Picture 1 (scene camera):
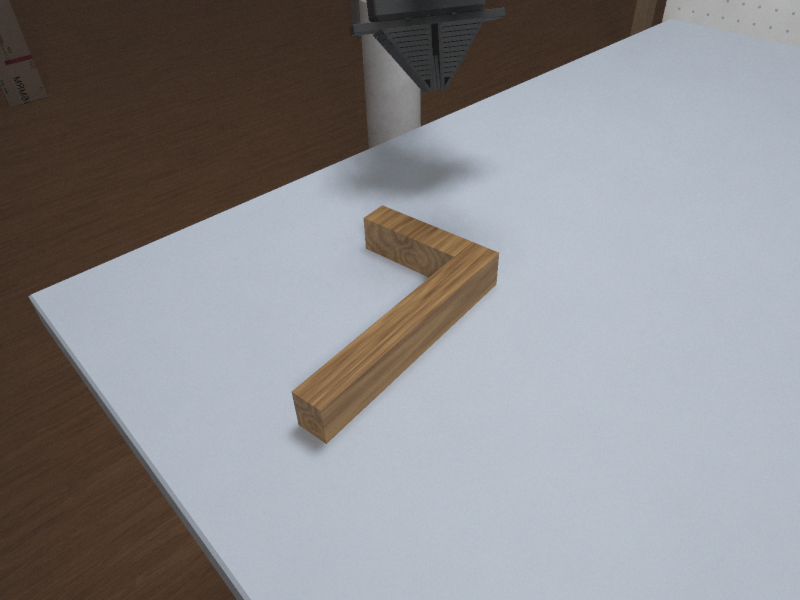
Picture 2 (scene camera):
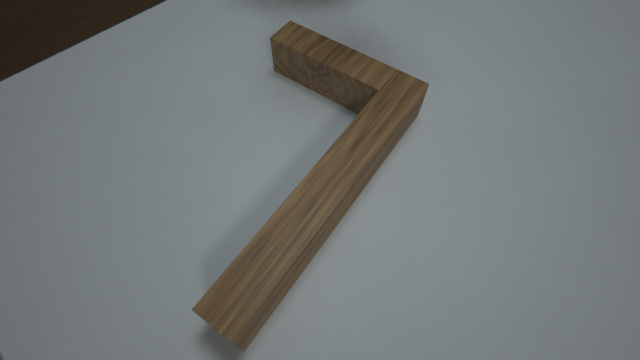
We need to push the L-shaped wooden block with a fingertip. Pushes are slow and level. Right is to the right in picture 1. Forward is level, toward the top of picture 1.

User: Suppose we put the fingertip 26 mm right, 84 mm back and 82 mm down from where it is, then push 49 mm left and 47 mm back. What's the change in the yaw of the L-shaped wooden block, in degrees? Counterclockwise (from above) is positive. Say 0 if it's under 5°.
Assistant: 17
